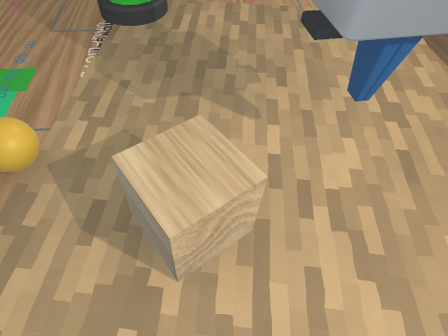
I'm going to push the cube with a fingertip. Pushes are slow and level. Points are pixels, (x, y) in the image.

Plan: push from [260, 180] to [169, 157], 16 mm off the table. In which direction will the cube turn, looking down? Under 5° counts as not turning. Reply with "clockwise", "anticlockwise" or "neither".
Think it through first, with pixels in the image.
In the image, it goes mostly left.
The center of mass is at [189, 197]. Projected to the push's height, it's at [190, 209].
The push's line passes above the center of mass.
Pushing left, above the center of mass, turns it counterclockwise.
Answer: anticlockwise
